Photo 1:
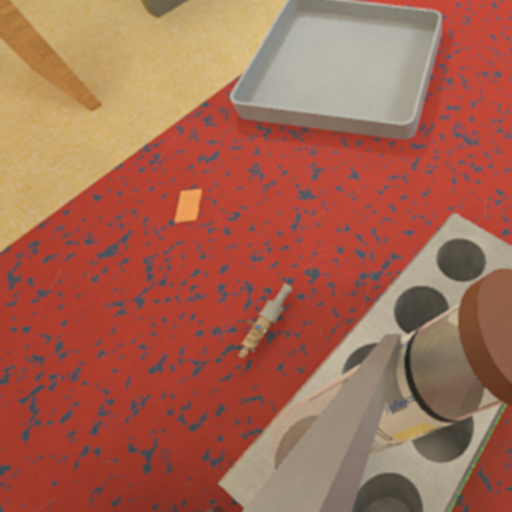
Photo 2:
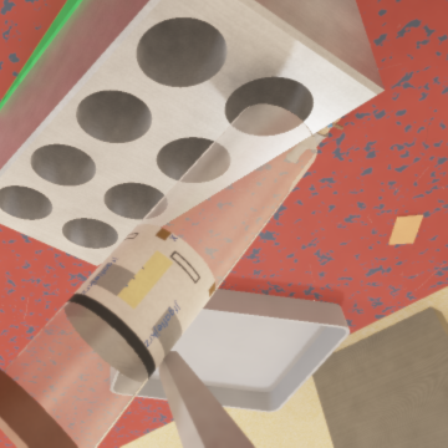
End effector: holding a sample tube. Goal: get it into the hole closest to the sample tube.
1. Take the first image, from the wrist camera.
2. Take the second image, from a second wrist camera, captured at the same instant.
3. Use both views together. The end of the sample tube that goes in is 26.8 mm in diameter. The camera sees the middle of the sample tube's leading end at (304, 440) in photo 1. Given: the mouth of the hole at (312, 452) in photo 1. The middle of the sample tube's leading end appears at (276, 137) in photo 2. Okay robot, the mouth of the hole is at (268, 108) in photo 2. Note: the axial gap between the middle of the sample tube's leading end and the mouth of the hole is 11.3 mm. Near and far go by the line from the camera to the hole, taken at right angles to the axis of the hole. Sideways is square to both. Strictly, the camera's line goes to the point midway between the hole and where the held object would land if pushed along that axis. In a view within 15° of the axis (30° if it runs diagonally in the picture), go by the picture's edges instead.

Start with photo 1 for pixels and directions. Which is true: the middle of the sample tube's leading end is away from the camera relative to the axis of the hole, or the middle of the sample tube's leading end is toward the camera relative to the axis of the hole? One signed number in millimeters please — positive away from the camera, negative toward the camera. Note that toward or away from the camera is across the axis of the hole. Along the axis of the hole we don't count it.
2.5
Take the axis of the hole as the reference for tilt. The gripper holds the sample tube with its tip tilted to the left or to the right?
The tip is tilted to the left.
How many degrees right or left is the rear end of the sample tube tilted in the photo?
27° right.
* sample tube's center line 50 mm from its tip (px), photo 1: (376, 404)
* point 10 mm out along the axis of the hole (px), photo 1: (309, 446)
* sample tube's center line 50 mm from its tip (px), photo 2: (189, 240)
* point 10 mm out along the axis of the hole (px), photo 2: (270, 130)
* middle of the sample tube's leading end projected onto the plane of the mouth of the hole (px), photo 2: (273, 112)
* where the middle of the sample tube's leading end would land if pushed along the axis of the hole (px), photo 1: (308, 448)
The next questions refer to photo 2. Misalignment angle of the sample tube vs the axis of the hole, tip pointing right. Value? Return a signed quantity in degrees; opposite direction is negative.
31
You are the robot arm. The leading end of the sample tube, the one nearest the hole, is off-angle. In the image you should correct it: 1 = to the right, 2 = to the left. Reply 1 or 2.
2
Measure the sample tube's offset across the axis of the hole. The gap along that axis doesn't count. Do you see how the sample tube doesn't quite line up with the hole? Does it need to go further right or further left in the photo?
It needs to go further left.
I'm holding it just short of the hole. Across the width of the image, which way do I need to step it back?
To the left.
